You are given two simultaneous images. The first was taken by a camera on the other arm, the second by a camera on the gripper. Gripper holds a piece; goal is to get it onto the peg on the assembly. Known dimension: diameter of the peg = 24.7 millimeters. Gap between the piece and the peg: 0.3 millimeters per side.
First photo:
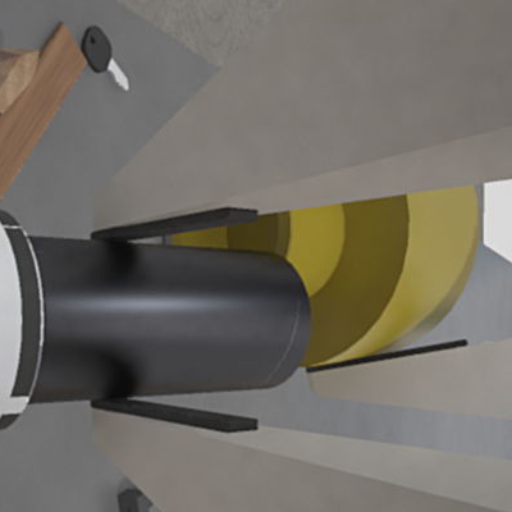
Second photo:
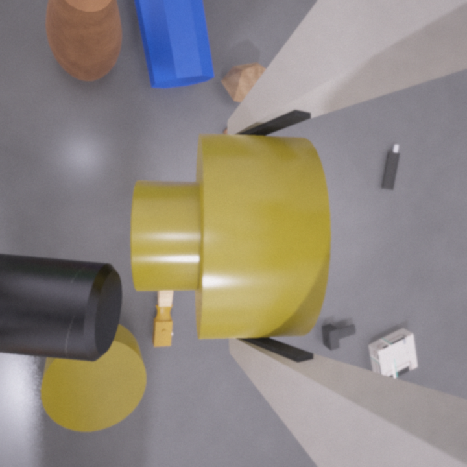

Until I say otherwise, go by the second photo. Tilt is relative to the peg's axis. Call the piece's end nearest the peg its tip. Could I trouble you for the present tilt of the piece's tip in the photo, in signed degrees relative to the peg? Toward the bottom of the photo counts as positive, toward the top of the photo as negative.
+6°
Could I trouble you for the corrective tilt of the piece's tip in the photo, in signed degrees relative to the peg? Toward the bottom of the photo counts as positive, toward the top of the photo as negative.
-6°
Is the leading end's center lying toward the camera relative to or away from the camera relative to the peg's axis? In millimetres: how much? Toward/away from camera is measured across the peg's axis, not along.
8.5 mm away
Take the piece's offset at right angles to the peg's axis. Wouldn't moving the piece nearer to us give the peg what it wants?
Yes
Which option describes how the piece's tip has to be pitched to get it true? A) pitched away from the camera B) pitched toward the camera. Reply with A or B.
A
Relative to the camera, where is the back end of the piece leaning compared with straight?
Away from the camera
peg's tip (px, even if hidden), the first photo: (267, 319)
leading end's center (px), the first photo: (226, 230)
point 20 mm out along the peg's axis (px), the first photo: (343, 319)
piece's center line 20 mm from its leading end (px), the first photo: (288, 231)
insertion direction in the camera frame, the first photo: [-0.84, 0.00, -0.54]
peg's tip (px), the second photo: (109, 311)
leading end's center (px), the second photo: (137, 235)
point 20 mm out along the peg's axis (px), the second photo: (187, 318)
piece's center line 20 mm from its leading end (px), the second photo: (207, 236)
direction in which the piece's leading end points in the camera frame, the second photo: [-0.99, -0.01, -0.13]
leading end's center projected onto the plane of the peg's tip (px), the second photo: (128, 234)
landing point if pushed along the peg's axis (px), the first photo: (216, 229)
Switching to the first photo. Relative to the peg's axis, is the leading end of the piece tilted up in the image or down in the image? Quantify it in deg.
3° down
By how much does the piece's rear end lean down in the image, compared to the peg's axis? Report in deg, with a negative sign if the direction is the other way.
-3
